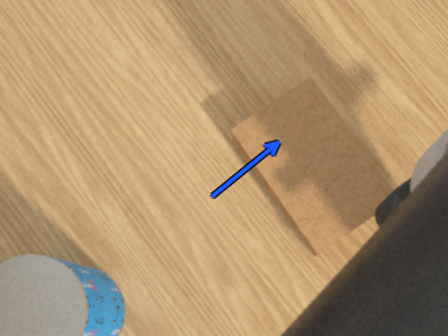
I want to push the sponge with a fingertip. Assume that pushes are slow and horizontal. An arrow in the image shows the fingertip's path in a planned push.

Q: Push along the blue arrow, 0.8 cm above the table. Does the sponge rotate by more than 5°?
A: Yes
